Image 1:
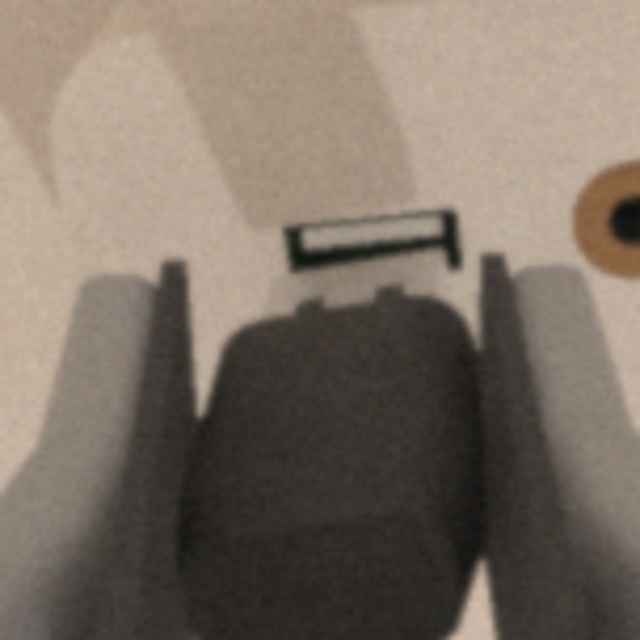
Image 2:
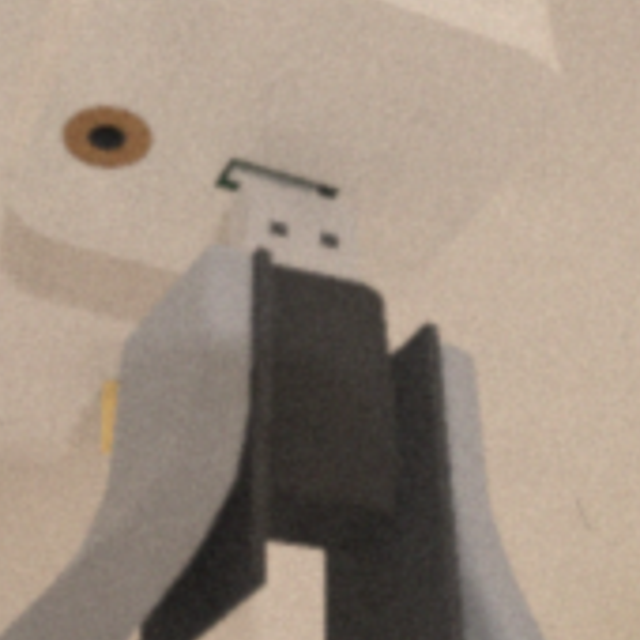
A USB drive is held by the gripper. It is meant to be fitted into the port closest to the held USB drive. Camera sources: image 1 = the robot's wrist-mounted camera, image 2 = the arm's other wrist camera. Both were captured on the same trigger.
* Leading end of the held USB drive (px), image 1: (362, 291)
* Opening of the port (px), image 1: (373, 248)
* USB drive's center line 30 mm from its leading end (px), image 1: (330, 535)
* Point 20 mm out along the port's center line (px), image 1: (357, 382)
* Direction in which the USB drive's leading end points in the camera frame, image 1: [0.00, -0.45, 0.89]
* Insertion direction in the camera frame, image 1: [0.00, -0.44, 0.90]
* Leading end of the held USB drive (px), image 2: (293, 204)
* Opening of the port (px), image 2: (277, 187)
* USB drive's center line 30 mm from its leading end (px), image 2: (306, 466)
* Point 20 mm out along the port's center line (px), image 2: (283, 349)
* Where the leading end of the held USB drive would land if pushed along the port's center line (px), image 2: (292, 179)
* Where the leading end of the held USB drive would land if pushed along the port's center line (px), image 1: (364, 271)

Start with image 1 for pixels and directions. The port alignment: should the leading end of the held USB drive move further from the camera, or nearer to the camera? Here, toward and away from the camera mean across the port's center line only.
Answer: Nearer

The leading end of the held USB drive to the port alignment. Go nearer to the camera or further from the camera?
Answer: Nearer

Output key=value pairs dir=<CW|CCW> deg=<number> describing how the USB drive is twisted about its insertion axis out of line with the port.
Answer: dir=CCW deg=4

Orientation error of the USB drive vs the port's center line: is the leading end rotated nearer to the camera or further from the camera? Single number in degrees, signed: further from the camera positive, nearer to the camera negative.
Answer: 0

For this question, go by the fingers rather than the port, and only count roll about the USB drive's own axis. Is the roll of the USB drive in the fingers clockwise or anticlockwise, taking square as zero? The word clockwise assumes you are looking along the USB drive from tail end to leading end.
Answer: Anticlockwise
